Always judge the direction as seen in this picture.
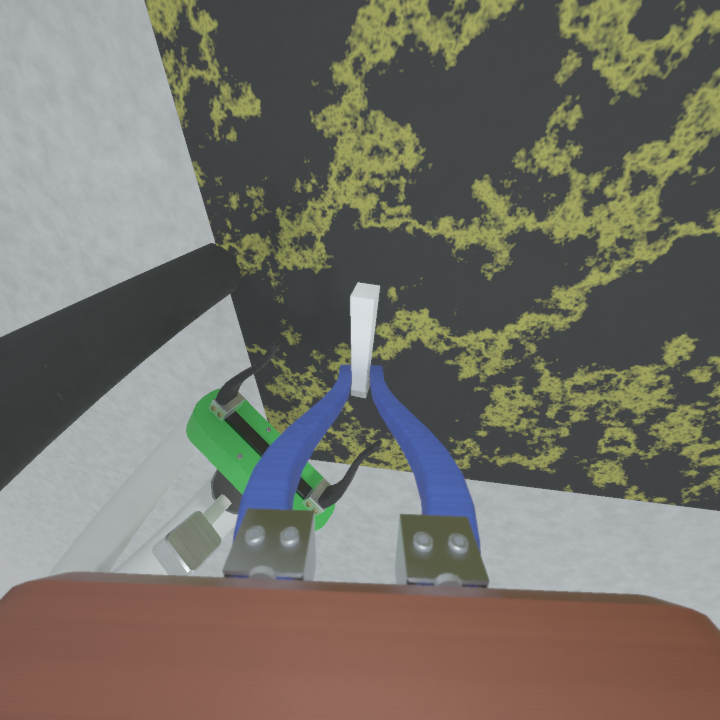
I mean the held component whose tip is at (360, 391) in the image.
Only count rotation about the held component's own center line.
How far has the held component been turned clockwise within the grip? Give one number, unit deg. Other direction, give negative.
12
